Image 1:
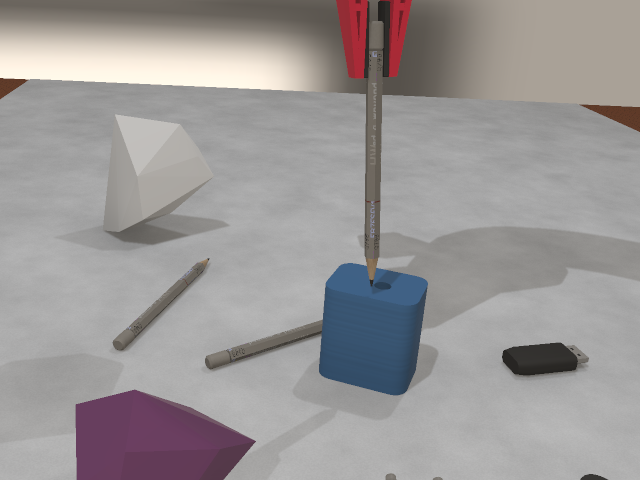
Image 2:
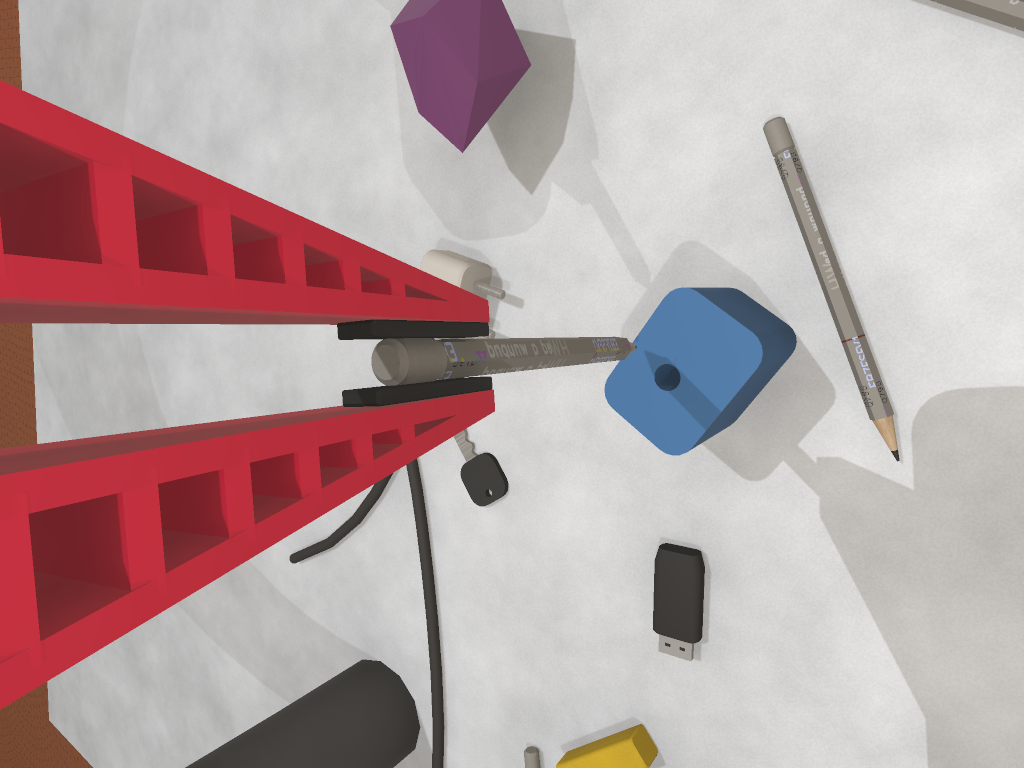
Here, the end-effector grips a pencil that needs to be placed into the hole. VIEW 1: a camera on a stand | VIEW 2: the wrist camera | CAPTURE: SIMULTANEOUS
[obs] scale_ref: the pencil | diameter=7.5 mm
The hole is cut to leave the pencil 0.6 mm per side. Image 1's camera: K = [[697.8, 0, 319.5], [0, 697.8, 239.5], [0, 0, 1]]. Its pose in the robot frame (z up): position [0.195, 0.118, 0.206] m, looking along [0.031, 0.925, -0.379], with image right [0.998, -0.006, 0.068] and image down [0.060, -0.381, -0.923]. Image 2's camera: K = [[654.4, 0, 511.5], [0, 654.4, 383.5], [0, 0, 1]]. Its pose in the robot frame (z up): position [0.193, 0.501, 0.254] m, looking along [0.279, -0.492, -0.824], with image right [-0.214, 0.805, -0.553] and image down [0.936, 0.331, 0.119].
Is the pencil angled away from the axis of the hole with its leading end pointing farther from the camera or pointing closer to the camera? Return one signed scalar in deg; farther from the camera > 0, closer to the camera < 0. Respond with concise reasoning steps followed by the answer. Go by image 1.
If it were straight, the pencil would be seen about 64° from end-on
It's seen about 68° from end-on
Its rear end leans 68 - 64 = 4° farther from the camera, so its leading end points closer to the camera
Answer: -4
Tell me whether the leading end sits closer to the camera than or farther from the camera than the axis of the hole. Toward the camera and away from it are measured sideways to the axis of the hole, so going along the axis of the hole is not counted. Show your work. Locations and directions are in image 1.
Image 1: leading end at (371, 286), hole at (382, 285)
Image 2: leading end at (636, 347), hole at (667, 377)
Let g be the gap along the axis, d the offset away from image 1's camera, and s the offset to the right in image 1
s ≈ -5.6 mm
In image 1 it looks -0.8 mm out along the axis: 0.9 g + 0.43 d = -0.8
In image 2 it looks 6.4 mm out along the axis: 0.37 g - 0.68 d + 0.64 s = 6.4
Solving: g = 4.9 mm, d = -12.0 mm
Answer: Closer
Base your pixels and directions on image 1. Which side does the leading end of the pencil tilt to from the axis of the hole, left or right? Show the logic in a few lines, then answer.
Leading end at (371, 286)
50 mm back along its center line: (372, 187)
If it were straight, that would be at (381, 189)
The difference has a component of 9.2 px left
At about 2.15 px/mm, that's 9.2 / 2.15 = 4.3 mm
Its rear end leans asin(4.3 / 50) = 5° that way, so its leading end points right
Answer: Right
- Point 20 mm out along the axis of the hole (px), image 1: (386, 249)
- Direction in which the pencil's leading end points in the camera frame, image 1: [0.01, 0.95, 0.32]
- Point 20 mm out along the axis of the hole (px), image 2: (643, 384)
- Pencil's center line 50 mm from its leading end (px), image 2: (574, 350)
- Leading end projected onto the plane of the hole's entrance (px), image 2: (641, 346)
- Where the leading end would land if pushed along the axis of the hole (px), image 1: (370, 295)
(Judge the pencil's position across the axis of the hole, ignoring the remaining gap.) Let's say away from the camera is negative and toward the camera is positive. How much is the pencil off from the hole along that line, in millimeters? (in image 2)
-5.8 mm
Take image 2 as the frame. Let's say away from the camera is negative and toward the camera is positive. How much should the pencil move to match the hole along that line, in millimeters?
+5.8 mm
